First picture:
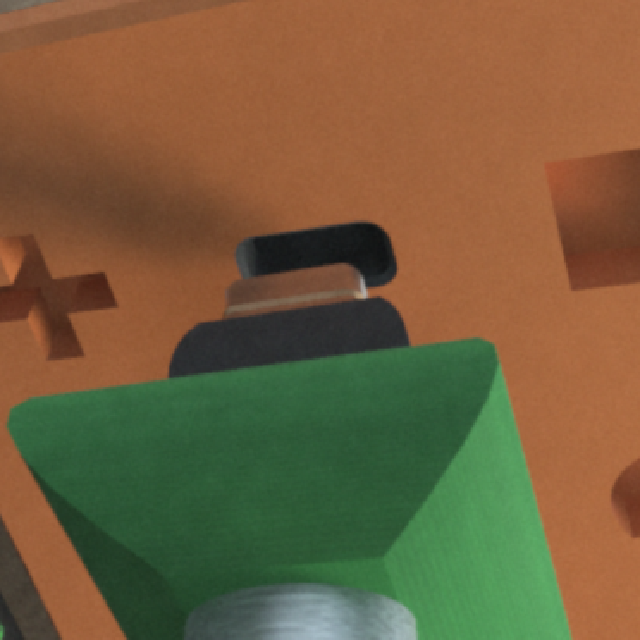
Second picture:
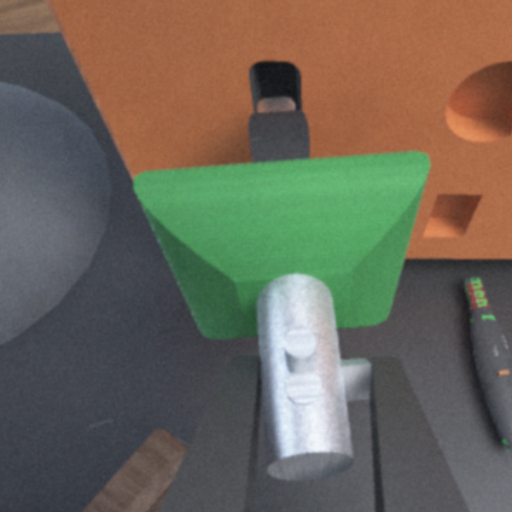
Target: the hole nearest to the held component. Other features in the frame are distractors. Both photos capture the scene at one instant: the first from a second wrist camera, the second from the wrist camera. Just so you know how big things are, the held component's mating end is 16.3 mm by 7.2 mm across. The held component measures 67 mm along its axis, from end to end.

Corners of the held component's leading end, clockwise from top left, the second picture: (256, 98), (293, 96), (296, 157), (264, 159)
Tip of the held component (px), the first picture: (296, 292)
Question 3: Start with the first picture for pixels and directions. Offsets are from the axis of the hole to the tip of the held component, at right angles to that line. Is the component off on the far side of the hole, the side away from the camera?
Yes
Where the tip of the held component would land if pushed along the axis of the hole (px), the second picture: (278, 111)
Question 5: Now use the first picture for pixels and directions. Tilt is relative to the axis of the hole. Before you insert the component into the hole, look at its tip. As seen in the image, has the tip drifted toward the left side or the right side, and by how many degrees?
The left side, 4 degrees
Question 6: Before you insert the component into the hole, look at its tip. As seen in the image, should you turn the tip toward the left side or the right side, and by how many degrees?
The right side, 4 degrees
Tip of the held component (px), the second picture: (277, 130)
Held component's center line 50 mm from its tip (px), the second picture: (300, 358)
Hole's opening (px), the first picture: (314, 261)
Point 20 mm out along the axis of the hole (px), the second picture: (273, 183)
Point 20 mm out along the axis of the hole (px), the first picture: (306, 379)
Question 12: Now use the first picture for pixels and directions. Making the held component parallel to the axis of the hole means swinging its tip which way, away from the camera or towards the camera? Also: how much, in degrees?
Away, 5 deg
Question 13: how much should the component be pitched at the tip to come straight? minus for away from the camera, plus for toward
-5°
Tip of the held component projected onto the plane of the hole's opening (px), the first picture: (298, 265)
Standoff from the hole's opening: 5.1 mm
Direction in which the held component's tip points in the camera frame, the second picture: [-0.10, -0.90, 0.41]
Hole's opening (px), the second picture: (277, 102)
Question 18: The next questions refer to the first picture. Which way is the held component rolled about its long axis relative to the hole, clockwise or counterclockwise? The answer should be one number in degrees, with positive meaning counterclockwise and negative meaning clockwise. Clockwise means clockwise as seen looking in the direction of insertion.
0
